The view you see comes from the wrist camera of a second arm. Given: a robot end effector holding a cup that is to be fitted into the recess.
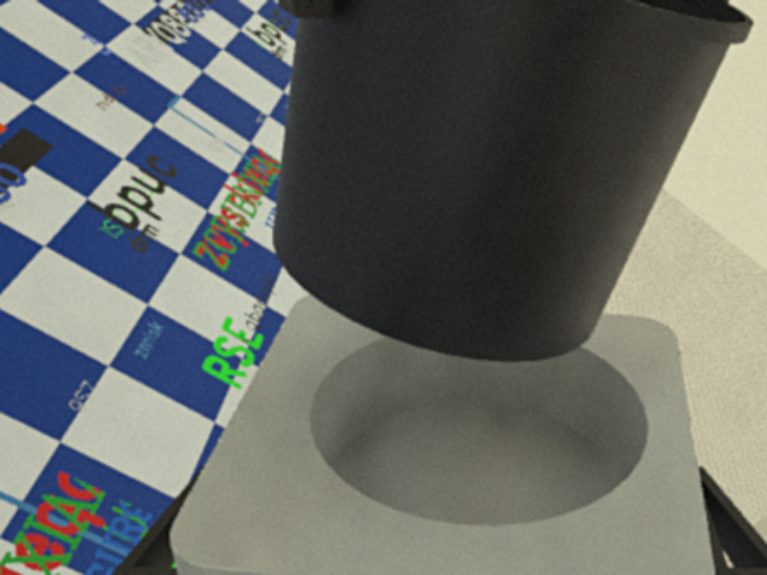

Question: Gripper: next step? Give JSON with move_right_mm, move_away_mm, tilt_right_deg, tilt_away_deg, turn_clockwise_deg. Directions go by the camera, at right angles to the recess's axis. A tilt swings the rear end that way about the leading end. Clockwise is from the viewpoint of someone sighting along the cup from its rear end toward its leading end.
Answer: {"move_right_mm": 6.9, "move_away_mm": -7.3, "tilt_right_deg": -14, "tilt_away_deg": -2, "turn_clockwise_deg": 0}
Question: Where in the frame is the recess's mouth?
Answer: (479, 408)
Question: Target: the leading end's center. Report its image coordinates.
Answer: (440, 268)
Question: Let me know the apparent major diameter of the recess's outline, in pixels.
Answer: 338
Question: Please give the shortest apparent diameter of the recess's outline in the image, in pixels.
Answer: 201
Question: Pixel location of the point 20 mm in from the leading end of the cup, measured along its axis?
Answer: (477, 141)
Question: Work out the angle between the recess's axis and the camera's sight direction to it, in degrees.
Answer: 54
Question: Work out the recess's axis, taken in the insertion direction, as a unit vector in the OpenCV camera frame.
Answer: [-0.04, 0.80, 0.60]
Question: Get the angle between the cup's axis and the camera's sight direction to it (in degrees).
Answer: 66
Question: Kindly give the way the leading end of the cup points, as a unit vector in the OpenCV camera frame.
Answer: [-0.28, 0.79, 0.54]
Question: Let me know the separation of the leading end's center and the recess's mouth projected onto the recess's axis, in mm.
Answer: 20.9
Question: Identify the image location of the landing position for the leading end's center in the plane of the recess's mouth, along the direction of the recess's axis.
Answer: (438, 381)
